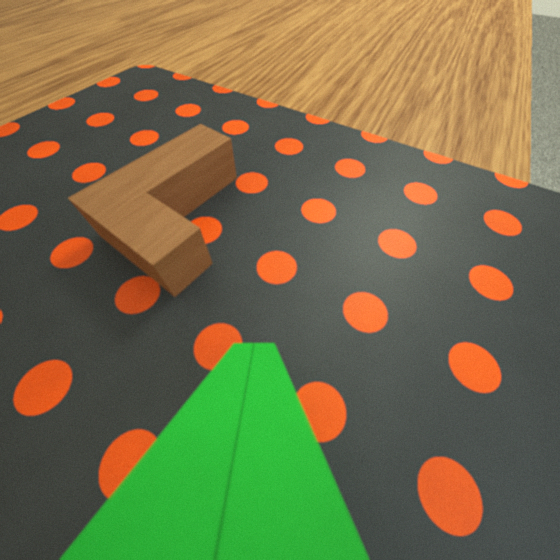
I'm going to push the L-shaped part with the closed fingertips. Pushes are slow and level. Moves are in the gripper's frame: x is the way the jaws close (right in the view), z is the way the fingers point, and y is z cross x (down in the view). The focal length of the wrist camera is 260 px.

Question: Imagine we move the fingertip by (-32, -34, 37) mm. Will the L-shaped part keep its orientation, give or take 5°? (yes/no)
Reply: yes
